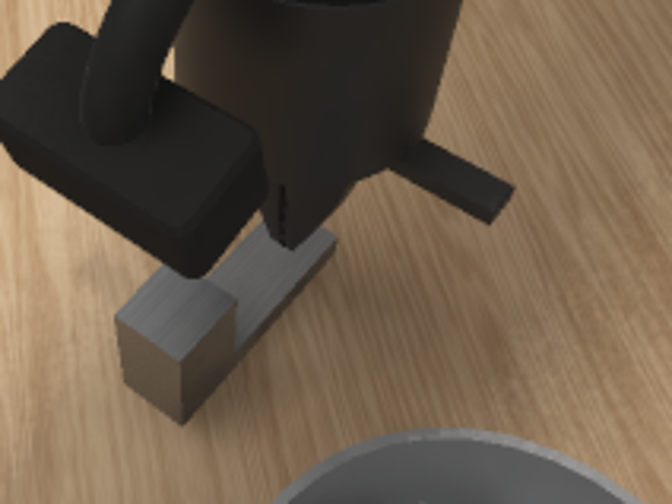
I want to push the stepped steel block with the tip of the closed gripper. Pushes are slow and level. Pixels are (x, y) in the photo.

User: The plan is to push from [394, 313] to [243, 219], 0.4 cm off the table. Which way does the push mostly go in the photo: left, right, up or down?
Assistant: left

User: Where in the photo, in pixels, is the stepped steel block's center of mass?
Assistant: [207, 320]

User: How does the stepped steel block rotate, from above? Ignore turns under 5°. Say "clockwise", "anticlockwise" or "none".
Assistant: anticlockwise
